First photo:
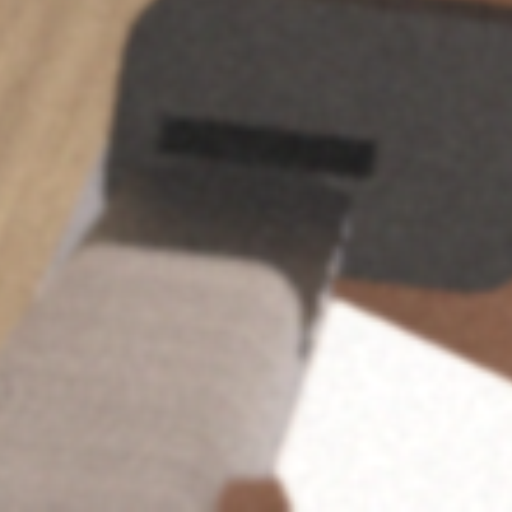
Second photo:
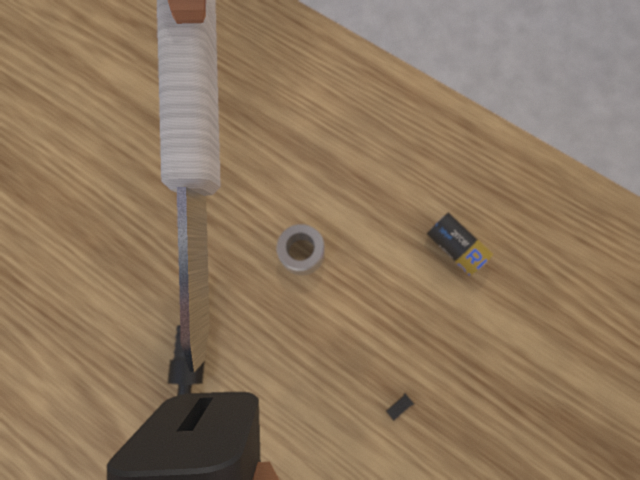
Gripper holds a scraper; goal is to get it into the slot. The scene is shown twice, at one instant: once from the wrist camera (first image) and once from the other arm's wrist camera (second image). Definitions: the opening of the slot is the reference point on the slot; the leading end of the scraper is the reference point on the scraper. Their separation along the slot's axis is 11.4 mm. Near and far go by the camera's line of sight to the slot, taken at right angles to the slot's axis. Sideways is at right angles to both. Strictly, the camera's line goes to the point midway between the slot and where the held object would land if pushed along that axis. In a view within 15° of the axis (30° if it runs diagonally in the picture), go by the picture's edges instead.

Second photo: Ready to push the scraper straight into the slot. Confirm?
Yes. It's lined up and straight, so push it straight in.
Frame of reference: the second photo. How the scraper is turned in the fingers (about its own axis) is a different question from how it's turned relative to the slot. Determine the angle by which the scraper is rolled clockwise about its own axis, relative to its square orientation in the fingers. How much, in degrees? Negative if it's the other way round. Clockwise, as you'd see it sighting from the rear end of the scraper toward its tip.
+10
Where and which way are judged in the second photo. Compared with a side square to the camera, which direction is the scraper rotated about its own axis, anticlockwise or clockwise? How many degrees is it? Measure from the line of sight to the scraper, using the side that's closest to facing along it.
14° clockwise
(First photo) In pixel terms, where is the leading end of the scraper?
[252, 172]
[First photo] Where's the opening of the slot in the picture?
[267, 146]
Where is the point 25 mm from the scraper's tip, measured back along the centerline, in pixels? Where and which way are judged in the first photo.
[211, 253]
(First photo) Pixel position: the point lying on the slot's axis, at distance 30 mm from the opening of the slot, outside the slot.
[221, 236]
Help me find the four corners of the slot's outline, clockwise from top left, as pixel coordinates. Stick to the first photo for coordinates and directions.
[161, 113], [378, 141], [373, 180], [155, 152]
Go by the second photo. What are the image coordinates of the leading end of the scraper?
[197, 366]
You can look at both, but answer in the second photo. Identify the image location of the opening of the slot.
[196, 412]
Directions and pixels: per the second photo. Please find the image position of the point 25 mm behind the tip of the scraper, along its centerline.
[194, 264]
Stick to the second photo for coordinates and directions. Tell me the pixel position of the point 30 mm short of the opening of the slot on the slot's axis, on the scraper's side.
[193, 290]
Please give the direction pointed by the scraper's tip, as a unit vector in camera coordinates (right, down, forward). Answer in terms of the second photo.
[0.03, 1.00, -0.02]
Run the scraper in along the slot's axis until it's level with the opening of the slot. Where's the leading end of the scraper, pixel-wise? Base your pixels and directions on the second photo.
[198, 412]
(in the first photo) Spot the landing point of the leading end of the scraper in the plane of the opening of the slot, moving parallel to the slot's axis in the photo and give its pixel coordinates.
[268, 141]
